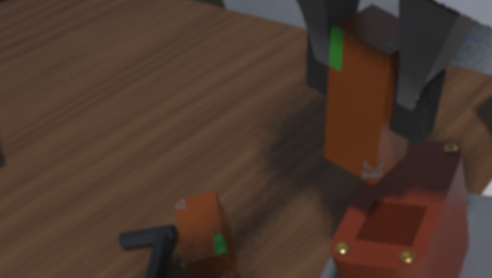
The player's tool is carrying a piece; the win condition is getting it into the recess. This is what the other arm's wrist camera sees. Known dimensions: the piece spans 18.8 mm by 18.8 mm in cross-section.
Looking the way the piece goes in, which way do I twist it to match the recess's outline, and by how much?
Counterclockwise, 15°

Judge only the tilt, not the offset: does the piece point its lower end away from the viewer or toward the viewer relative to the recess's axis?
Away

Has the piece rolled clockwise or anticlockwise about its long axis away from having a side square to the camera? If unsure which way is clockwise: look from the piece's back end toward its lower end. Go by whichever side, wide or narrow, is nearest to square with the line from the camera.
Clockwise

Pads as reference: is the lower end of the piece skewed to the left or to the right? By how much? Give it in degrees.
0°

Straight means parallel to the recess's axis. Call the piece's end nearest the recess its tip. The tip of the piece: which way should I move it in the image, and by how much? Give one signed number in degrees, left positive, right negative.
-15°

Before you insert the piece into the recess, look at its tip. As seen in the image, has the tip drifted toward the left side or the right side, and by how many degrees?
The left side, 15 degrees
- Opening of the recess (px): (391, 222)
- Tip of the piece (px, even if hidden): (365, 158)
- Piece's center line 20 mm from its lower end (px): (371, 108)
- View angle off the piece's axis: 49°
